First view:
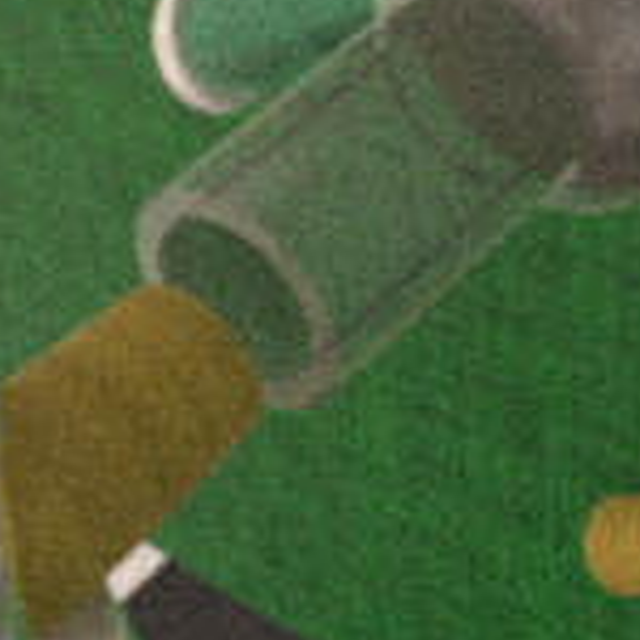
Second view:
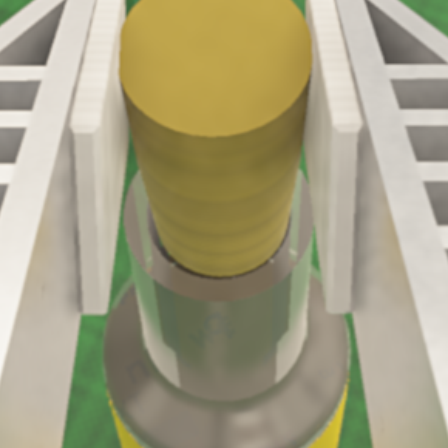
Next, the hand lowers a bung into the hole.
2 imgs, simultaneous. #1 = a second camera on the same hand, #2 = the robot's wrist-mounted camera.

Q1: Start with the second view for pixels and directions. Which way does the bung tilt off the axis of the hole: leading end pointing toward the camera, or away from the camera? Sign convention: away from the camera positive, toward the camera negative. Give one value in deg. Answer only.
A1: 0.0
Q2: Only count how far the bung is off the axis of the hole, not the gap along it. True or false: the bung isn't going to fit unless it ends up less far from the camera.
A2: False
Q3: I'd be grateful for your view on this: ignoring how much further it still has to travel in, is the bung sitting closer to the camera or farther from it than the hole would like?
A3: closer
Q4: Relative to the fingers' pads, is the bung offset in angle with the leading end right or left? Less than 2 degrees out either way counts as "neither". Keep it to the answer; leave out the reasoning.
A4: neither
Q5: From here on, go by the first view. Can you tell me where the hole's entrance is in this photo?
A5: [232, 303]
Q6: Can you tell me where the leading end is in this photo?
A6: [193, 359]
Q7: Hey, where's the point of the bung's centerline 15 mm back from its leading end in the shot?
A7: [69, 465]
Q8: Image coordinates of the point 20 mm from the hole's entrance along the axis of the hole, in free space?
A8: [77, 435]
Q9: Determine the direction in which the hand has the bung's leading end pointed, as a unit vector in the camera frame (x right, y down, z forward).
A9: [0.72, -0.61, 0.33]
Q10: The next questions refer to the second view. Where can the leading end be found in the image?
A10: [221, 214]
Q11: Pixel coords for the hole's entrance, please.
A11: [218, 212]
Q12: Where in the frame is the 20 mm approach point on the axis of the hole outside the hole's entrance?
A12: [214, 131]
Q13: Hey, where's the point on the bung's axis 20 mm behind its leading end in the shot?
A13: [217, 127]
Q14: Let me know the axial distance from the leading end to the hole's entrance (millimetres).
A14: 9.4
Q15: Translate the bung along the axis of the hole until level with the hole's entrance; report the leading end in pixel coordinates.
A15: [223, 249]
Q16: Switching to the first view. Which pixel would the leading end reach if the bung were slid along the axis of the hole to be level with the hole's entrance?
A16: [266, 296]
